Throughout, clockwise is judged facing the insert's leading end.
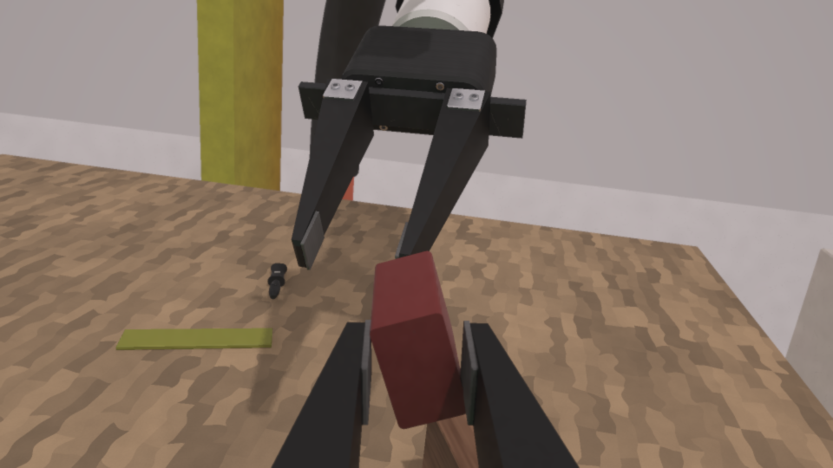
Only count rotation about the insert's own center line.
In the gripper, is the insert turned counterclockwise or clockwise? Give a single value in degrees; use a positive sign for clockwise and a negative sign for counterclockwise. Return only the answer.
16
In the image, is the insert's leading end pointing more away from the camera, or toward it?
Away
